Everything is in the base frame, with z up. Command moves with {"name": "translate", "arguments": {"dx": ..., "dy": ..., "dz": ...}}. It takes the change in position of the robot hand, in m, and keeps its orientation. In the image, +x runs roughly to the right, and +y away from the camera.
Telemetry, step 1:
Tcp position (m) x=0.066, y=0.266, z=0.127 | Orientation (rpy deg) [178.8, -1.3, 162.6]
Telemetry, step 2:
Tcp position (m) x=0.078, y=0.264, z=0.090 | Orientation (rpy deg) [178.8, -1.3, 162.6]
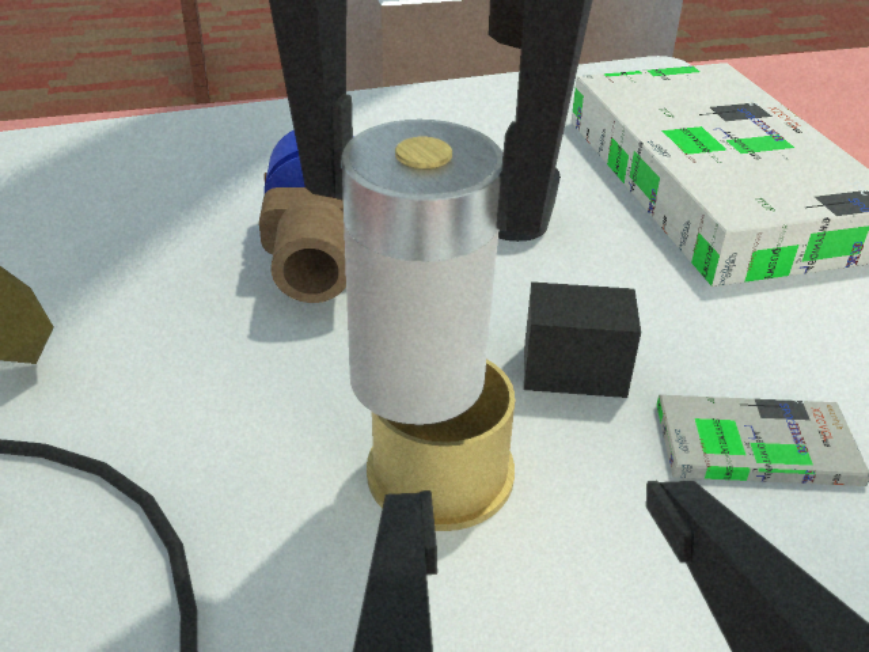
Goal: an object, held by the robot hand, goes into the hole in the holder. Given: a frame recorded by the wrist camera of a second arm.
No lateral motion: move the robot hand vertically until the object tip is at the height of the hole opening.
{"name": "translate", "arguments": {"dx": 0.000, "dy": 0.000, "dz": -0.012}}
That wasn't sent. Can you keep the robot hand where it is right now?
{"name": "translate", "arguments": {"dx": 0.000, "dy": 0.000, "dz": 0.000}}
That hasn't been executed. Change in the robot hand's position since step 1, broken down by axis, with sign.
x=0.012, y=-0.002, z=-0.037
